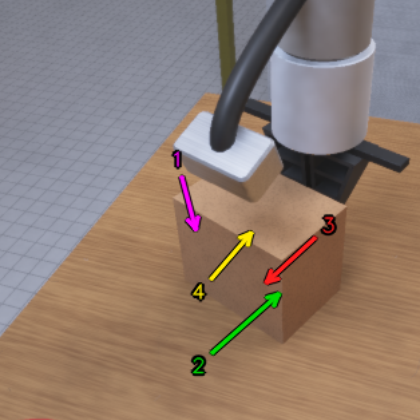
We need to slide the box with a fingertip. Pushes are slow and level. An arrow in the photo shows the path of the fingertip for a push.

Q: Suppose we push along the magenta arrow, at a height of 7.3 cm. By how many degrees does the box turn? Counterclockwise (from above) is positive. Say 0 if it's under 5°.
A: 35
